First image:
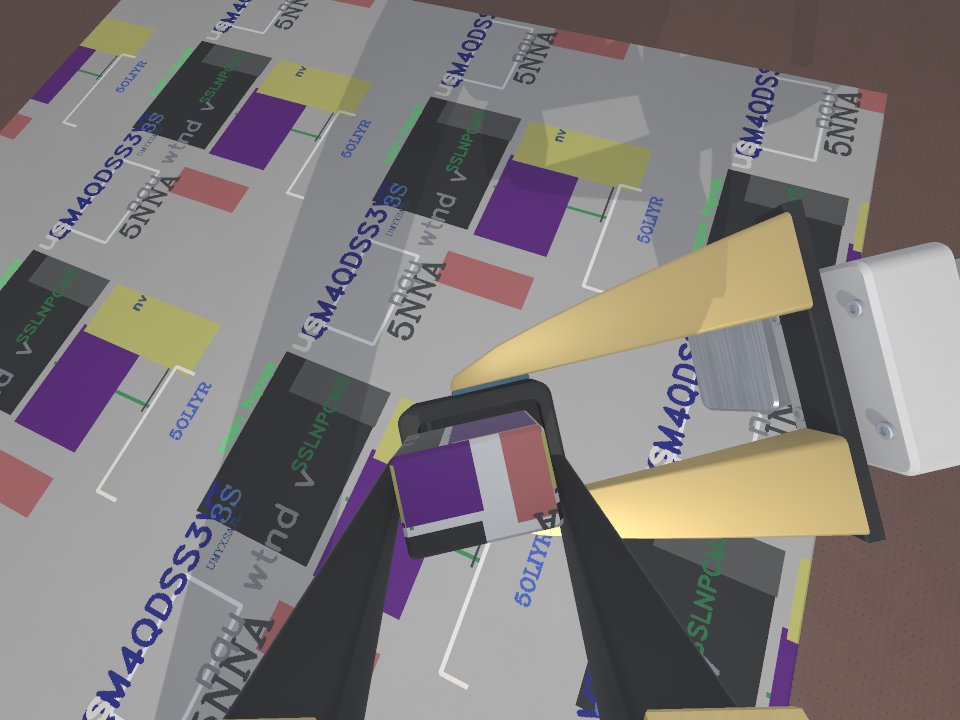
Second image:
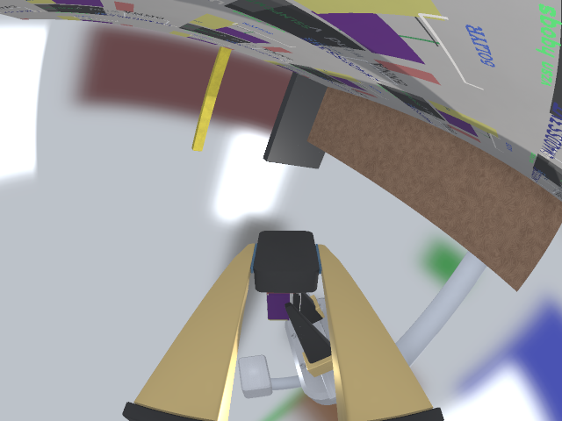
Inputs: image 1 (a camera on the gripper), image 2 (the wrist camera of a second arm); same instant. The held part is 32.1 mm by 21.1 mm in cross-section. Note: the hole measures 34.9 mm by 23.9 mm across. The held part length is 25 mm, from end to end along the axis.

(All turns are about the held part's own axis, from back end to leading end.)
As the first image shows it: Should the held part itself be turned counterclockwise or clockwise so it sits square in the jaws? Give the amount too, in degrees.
11° clockwise
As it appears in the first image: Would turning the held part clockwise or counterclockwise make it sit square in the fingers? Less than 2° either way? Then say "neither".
Clockwise
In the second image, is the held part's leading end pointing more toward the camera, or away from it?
Toward
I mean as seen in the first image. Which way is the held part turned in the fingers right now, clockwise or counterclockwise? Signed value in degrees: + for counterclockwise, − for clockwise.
11
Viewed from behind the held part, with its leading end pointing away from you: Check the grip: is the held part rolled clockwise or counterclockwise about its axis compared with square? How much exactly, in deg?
11° counterclockwise
